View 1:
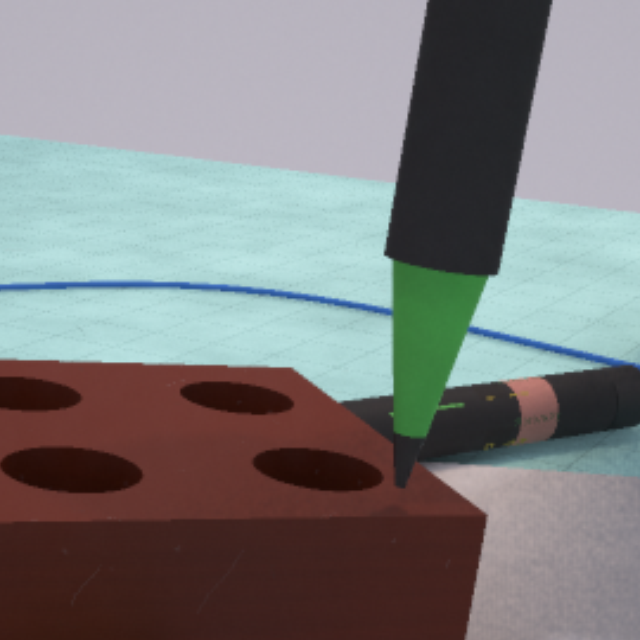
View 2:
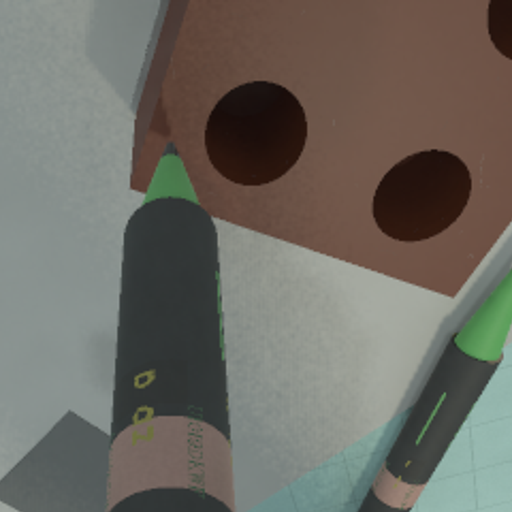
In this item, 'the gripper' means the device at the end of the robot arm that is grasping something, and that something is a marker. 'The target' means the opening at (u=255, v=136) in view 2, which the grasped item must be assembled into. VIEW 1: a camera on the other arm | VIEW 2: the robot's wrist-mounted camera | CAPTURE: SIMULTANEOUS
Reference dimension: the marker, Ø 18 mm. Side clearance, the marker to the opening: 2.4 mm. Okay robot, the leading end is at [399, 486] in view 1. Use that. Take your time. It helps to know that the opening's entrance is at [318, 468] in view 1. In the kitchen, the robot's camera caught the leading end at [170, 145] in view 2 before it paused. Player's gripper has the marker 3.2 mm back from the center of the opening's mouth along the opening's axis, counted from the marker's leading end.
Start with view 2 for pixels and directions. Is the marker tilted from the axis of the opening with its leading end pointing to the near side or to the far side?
Near side
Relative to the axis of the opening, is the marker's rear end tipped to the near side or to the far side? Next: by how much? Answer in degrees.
Far side, 2°
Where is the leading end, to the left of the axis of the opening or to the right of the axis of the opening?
Left
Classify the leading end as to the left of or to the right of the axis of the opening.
Left
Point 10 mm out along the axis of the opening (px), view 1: [325, 413]
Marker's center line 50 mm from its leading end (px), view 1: [457, 174]
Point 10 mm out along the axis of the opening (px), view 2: [258, 157]
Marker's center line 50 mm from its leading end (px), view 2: [170, 284]
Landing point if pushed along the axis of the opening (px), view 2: [170, 138]
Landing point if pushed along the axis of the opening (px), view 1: [397, 504]
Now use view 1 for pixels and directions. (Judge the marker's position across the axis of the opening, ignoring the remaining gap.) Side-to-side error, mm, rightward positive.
14.0 mm
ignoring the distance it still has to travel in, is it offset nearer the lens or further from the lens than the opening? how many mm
nearer the lens, 12.9 mm
